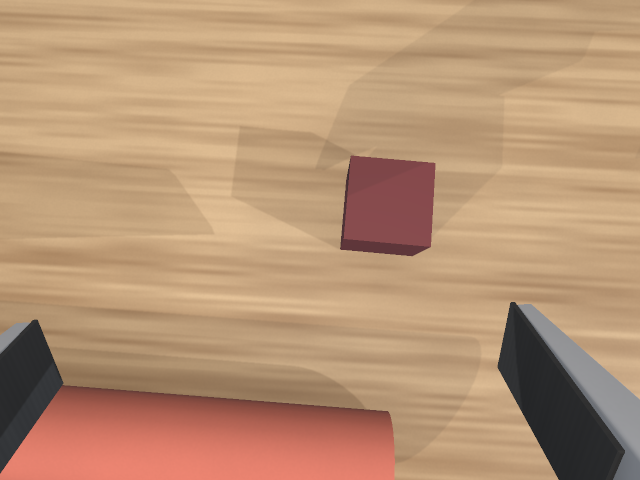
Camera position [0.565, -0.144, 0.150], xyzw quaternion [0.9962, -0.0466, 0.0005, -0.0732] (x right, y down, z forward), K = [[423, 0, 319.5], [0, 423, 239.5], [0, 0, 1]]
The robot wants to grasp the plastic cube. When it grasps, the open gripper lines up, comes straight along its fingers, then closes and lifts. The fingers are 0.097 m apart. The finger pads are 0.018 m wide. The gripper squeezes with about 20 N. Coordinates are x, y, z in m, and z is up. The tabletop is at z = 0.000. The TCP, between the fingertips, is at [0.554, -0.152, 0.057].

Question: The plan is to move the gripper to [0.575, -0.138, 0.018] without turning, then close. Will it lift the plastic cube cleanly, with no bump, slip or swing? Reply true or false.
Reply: false

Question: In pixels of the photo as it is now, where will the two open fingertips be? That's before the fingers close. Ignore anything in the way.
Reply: [198, 285] and [509, 274]

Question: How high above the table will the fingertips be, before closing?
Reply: 0.018 m
